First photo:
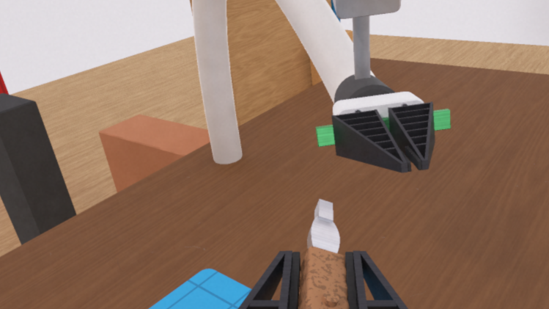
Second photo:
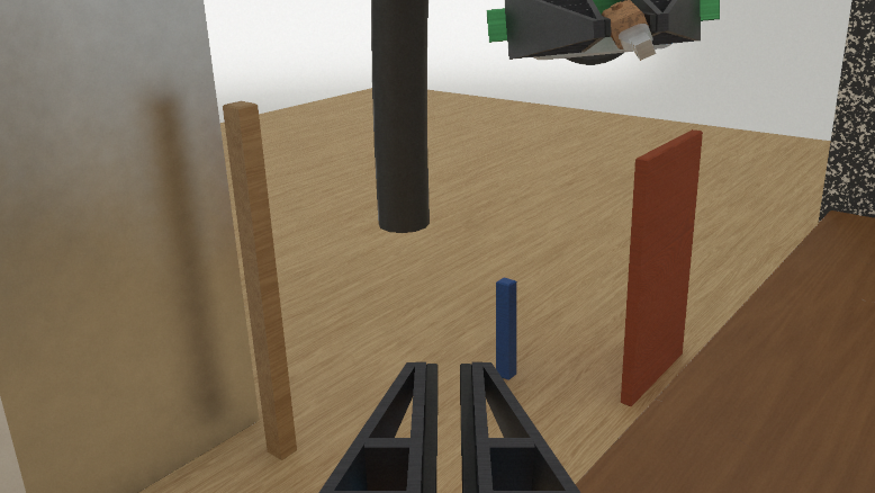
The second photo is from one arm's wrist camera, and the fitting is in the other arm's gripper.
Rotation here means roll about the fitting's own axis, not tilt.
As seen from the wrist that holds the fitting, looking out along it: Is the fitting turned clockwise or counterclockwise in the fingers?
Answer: Clockwise
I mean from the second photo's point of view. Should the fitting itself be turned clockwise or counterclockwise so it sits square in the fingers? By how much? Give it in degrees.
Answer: Clockwise, 19°
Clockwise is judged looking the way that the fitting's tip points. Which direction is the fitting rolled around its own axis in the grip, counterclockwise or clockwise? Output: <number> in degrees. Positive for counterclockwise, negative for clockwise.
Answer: -19
